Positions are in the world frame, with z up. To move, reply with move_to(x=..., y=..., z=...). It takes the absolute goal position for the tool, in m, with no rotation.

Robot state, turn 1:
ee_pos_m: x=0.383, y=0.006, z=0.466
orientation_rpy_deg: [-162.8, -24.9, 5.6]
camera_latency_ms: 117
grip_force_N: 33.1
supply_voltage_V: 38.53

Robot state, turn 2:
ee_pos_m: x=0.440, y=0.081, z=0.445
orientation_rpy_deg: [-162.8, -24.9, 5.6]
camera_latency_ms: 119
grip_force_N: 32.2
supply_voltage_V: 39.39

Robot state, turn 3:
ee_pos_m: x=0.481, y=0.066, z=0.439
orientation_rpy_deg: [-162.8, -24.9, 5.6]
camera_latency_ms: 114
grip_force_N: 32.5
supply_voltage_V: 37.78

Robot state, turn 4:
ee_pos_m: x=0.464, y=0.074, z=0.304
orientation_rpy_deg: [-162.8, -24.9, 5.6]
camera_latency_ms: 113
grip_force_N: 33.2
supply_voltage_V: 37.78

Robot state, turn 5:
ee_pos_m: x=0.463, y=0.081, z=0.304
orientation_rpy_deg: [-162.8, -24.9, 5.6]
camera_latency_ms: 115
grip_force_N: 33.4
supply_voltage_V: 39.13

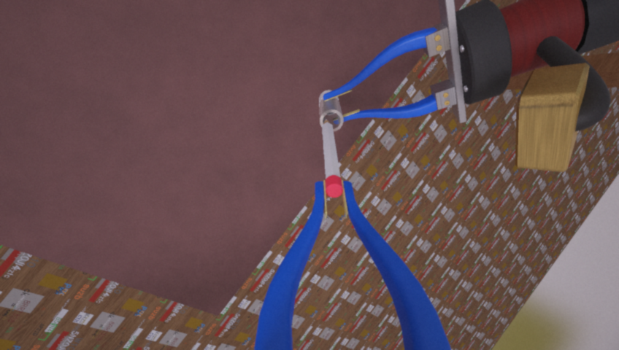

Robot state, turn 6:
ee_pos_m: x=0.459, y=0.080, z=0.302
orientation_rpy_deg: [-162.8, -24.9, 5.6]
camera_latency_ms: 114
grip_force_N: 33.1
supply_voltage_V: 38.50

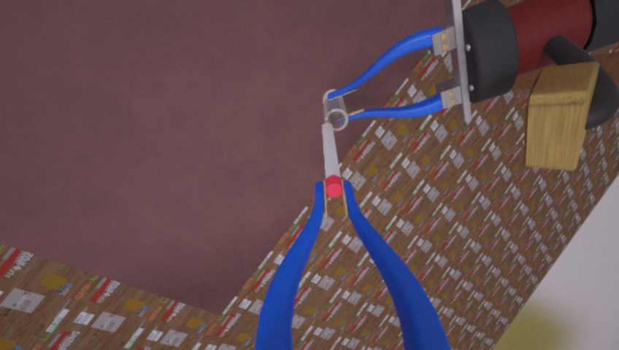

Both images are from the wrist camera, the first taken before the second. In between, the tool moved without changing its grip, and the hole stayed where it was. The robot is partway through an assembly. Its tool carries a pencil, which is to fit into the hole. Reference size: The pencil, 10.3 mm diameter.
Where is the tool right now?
x=0.459, y=0.080, z=0.302
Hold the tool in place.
move_to(x=0.459, y=0.080, z=0.302)
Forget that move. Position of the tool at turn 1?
x=0.383, y=0.006, z=0.466
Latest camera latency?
114 ms
